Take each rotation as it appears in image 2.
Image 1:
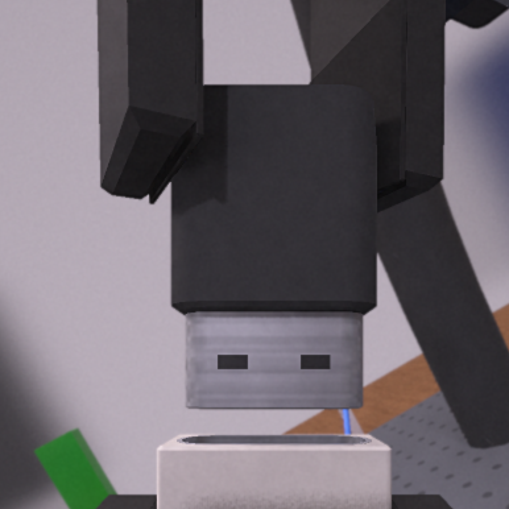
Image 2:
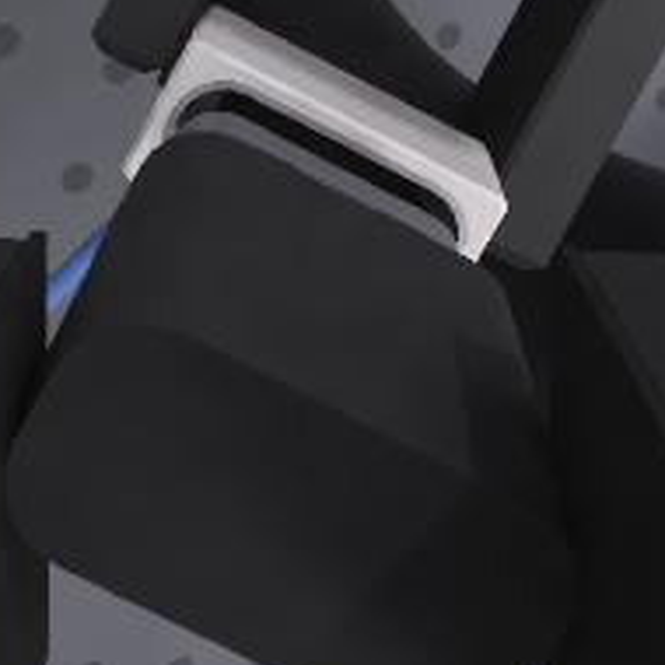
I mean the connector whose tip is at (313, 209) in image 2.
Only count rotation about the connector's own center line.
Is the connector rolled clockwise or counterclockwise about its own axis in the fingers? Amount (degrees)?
Clockwise, 27 deg
